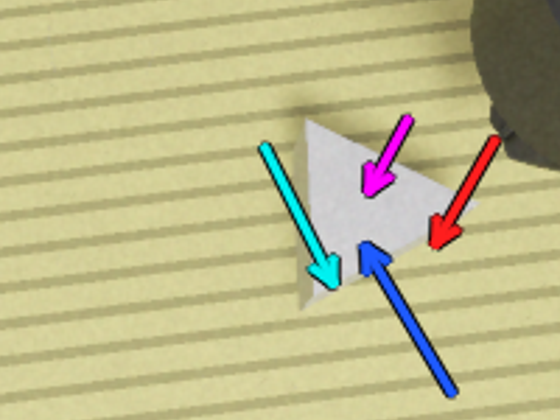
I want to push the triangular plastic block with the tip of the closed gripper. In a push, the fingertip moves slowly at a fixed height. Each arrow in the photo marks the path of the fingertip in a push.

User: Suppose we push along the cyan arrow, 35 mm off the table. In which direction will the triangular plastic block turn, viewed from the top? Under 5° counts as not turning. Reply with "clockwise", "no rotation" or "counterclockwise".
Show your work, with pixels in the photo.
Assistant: The push goes from [264, 147] to [333, 283].
In the photo, it goes mostly down.
The center of mass is at [356, 218]. Projected to the push's height, it's at [364, 208].
The push's line passes left of the center of mass.
Pushing down, left of the center of mass, turns it counterclockwise.
Answer: counterclockwise
